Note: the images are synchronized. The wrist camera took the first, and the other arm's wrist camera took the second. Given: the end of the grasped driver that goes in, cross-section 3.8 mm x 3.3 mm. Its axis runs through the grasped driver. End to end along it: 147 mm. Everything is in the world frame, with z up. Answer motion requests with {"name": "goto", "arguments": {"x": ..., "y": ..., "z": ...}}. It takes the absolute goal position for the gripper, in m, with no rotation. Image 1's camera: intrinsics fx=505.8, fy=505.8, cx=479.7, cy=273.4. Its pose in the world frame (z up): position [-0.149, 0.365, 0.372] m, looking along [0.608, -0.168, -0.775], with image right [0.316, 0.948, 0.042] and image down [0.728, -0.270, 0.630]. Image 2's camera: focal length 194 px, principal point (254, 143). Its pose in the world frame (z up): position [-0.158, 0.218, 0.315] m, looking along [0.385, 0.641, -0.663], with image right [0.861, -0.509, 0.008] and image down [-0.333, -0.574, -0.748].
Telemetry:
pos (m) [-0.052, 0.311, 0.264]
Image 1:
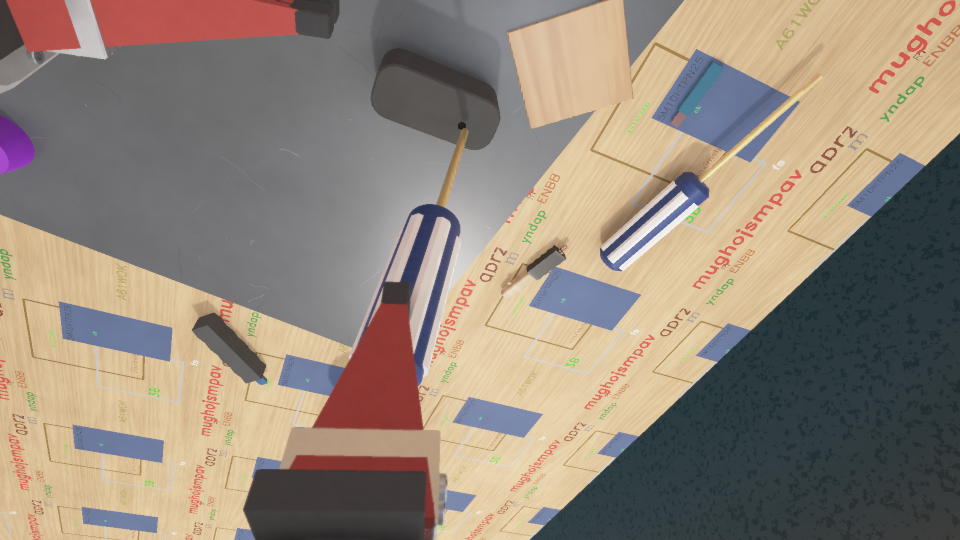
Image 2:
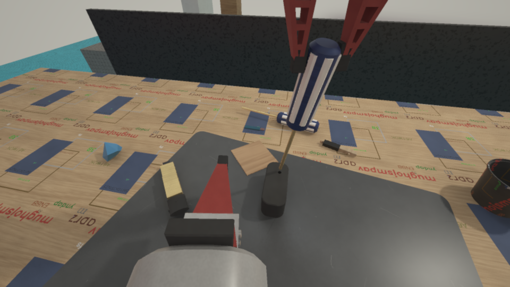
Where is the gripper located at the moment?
[-0.052, 0.311, 0.264]

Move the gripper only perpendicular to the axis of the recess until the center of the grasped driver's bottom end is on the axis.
{"name": "goto", "arguments": {"x": -0.053, "y": 0.310, "z": 0.264}}
